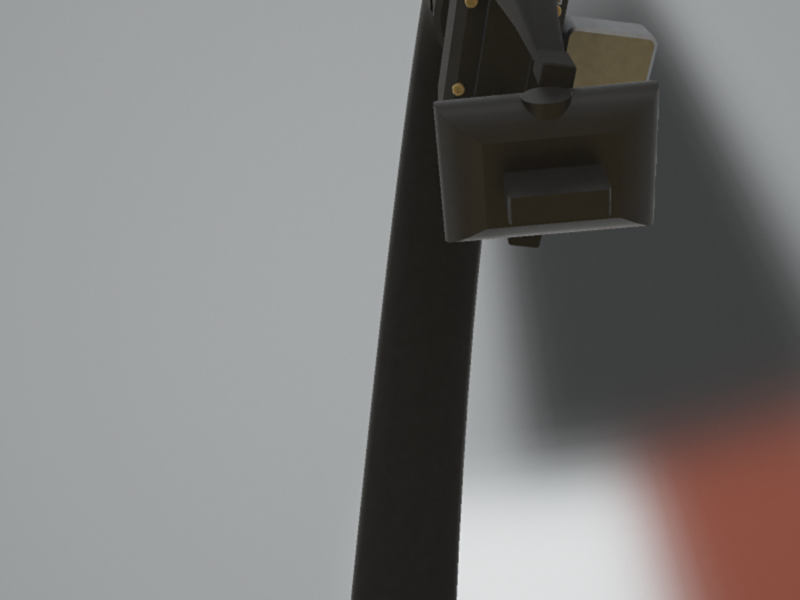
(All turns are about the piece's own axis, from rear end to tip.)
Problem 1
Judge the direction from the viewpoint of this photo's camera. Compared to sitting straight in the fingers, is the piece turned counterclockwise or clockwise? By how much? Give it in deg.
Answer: counterclockwise, 13°
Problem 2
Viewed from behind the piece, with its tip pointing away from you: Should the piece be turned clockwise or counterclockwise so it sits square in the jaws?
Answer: counterclockwise
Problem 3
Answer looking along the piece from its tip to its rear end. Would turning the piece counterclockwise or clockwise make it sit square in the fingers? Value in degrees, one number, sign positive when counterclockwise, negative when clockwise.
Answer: -13
